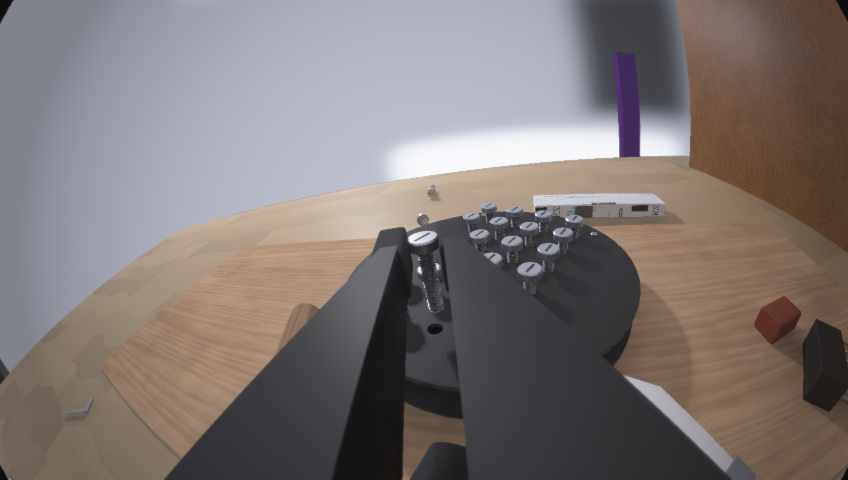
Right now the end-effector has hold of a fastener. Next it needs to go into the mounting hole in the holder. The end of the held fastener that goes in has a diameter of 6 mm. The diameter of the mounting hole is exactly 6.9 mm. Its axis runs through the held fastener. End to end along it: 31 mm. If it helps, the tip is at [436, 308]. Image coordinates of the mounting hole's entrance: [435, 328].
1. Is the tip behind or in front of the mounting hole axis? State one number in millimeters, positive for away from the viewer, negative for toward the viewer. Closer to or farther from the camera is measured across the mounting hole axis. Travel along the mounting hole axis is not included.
0.9
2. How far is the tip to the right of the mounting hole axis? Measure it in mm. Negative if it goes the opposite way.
2.2
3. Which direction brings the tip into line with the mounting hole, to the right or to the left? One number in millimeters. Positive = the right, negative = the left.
-2.2
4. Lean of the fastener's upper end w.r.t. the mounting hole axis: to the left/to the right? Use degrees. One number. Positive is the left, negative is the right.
1
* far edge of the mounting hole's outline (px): [434, 323]
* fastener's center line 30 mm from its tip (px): [422, 239]
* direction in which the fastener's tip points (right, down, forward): [0.18, 0.90, 0.40]
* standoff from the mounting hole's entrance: 9.5 mm
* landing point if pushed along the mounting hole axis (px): [440, 326]
